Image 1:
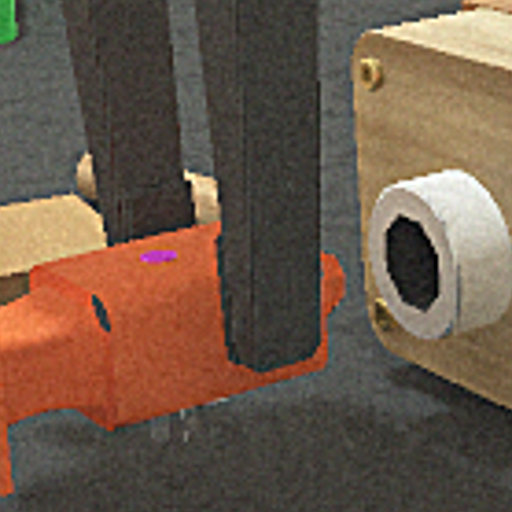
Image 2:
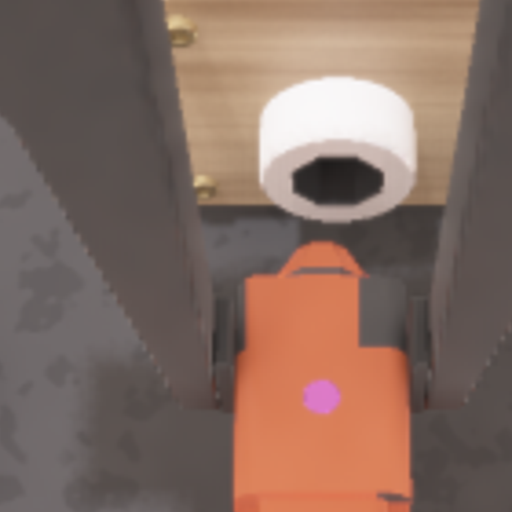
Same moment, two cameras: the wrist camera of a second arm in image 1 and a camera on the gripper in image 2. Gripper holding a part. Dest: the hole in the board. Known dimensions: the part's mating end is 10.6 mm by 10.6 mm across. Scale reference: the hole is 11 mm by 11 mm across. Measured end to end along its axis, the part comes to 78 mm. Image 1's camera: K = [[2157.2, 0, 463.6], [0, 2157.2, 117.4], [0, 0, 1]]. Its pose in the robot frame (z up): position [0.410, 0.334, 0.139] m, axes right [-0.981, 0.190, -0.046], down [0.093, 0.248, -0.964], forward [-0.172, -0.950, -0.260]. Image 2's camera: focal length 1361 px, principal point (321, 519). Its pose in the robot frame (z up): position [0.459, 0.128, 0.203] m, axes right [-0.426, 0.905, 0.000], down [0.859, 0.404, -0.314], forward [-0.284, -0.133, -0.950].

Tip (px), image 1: (331, 278)
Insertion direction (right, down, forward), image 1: [0.81, -0.19, 0.56]
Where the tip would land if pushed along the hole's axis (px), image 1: (402, 258)
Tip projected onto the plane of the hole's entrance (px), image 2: (321, 181)
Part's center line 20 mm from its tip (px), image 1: (183, 317)
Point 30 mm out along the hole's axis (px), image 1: (193, 323)
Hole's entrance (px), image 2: (337, 182)
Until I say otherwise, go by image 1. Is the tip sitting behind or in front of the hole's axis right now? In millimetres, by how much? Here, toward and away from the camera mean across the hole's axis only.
1.8 mm behind
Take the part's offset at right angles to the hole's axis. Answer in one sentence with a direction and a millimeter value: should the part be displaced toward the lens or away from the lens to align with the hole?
It should be displaced 1.8 mm toward the lens.
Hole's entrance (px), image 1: (411, 263)
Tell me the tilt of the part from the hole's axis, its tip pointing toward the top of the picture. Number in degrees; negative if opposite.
-1
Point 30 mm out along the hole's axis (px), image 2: (338, 403)
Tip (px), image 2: (321, 254)
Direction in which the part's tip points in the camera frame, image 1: [0.81, -0.18, 0.57]
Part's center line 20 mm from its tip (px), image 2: (321, 404)
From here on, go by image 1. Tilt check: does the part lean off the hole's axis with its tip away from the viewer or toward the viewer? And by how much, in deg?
0 degrees
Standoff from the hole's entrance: 10.3 mm
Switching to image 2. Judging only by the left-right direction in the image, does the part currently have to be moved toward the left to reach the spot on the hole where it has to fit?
No
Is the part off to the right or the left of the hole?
It's off to the left.
